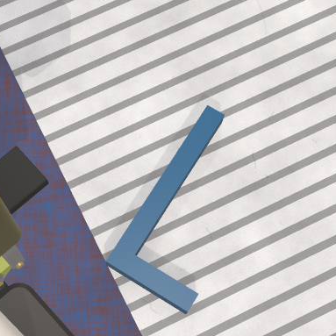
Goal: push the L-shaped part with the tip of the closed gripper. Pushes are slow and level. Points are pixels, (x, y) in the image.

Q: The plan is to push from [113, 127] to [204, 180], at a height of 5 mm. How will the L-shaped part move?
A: It slides, and turns clockwise by about 25° (seen from above).
